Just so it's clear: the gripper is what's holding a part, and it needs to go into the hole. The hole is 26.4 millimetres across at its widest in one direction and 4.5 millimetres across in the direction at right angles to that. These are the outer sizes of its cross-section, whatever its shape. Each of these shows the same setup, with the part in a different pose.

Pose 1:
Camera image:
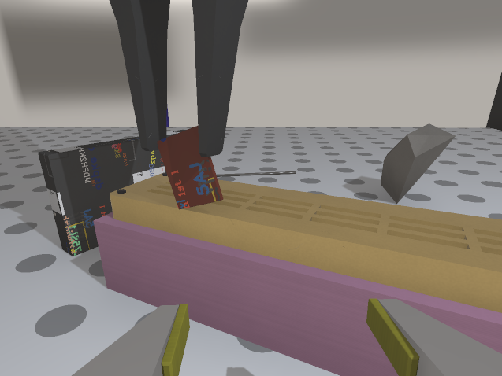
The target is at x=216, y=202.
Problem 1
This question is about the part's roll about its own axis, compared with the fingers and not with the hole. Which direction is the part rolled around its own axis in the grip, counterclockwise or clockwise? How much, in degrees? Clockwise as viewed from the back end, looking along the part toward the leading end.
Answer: clockwise, 2°
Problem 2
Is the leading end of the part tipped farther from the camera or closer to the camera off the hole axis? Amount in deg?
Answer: closer, 14°
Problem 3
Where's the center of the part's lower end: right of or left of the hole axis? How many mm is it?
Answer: left, 8 mm
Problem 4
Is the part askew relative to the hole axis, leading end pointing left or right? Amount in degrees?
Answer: right, 14°
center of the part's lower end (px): x=200, y=204

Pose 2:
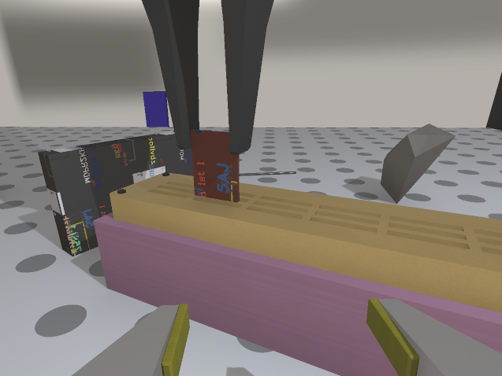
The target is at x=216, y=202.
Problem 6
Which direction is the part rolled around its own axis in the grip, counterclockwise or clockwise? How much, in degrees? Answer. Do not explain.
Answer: 0°
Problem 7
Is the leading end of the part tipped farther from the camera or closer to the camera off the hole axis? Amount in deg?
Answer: 0°
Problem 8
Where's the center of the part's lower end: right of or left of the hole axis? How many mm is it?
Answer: 0 mm
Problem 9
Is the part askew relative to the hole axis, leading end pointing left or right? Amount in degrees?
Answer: 0°
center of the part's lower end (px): x=216, y=198

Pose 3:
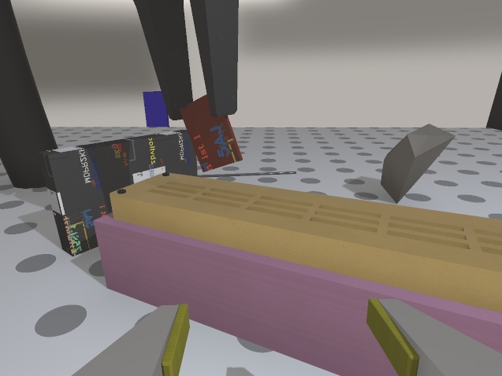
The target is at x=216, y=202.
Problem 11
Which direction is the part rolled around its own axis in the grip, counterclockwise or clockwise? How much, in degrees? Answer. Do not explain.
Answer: counterclockwise, 8°
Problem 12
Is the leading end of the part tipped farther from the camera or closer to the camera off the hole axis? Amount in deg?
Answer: closer, 12°
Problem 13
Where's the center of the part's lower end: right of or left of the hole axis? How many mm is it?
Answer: right, 3 mm
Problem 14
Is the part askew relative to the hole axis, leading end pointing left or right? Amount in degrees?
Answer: right, 18°
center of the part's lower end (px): x=222, y=166

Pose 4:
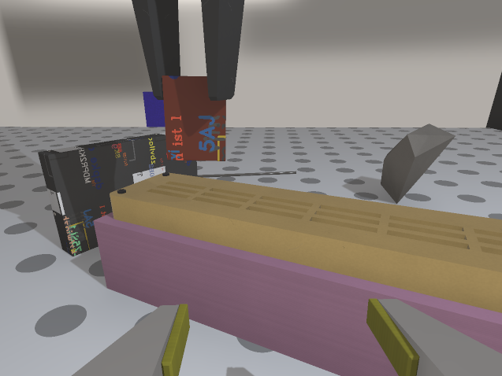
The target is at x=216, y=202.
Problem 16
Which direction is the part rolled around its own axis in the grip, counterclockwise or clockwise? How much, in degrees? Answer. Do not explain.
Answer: counterclockwise, 27°
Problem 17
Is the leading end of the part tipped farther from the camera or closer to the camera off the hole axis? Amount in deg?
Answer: closer, 1°
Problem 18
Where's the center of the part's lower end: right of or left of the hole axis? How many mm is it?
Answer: left, 8 mm
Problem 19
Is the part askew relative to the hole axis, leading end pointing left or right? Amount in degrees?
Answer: left, 2°
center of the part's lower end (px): x=196, y=160

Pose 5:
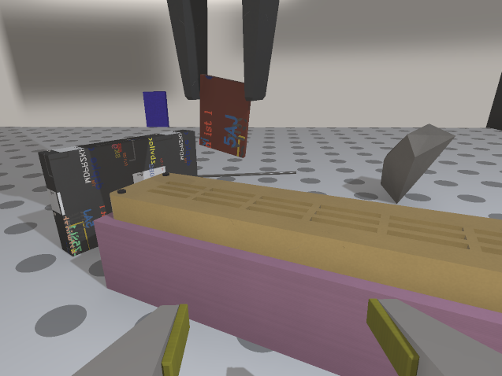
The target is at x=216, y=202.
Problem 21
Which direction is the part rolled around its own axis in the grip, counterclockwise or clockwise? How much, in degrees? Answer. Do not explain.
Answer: clockwise, 2°
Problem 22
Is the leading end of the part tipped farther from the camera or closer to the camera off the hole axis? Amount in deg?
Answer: farther, 13°
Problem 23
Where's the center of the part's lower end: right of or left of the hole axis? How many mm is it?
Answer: right, 3 mm
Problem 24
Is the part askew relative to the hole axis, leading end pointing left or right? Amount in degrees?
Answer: left, 4°
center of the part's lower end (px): x=221, y=150

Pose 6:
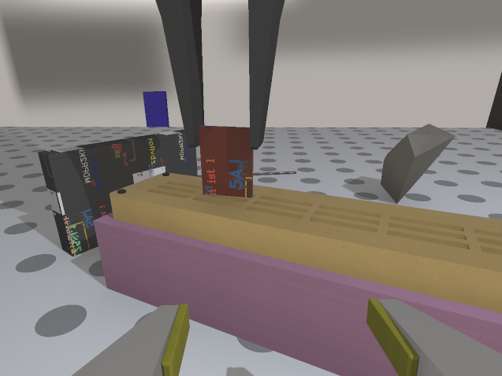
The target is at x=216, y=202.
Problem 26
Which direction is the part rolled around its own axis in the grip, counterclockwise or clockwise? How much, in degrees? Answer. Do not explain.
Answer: 0°
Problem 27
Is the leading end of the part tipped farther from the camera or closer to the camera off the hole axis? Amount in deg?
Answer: farther, 4°
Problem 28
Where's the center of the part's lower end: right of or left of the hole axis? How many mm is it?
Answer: right, 5 mm
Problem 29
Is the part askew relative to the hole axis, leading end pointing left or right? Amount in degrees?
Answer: 0°
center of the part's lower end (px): x=227, y=195

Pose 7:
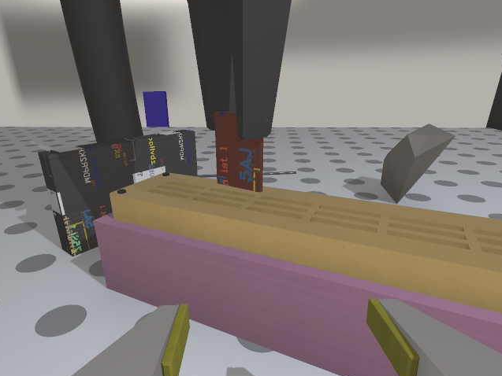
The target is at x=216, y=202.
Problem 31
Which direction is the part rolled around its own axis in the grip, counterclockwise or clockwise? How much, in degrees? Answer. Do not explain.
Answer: counterclockwise, 21°
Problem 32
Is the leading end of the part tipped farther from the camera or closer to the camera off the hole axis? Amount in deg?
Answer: closer, 1°
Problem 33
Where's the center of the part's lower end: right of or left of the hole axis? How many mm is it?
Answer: right, 11 mm
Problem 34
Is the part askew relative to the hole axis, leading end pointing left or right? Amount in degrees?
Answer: 0°
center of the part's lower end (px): x=238, y=187

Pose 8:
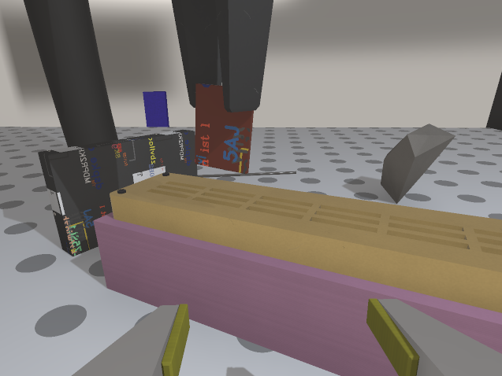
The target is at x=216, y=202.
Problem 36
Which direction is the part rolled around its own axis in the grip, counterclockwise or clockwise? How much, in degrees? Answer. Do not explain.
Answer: counterclockwise, 29°
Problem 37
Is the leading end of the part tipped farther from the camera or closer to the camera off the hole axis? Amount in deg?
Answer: farther, 2°
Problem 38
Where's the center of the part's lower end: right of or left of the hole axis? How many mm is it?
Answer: right, 2 mm
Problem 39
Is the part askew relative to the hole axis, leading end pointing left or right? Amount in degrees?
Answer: left, 4°
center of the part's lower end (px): x=220, y=168
